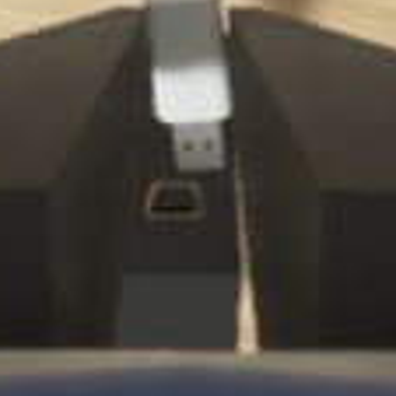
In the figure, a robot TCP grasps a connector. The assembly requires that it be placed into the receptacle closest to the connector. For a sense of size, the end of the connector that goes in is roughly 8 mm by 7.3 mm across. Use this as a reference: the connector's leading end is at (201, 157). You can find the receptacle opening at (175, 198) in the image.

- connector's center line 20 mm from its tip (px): (190, 66)
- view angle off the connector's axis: 50.5°
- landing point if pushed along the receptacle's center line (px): (200, 197)
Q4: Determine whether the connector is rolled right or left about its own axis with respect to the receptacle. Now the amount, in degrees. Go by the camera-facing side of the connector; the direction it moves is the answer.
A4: Can't tell exactly from this view: probably between 6.0° left and 23.0° right. A closer look or another angle would help.
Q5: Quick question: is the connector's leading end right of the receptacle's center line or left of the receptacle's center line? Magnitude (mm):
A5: 4.7 mm right
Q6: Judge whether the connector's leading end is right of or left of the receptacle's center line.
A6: right
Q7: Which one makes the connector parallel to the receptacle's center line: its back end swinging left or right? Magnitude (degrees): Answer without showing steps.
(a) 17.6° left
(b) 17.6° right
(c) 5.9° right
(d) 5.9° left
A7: c
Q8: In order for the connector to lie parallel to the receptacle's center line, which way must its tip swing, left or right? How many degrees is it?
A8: 5.9° left
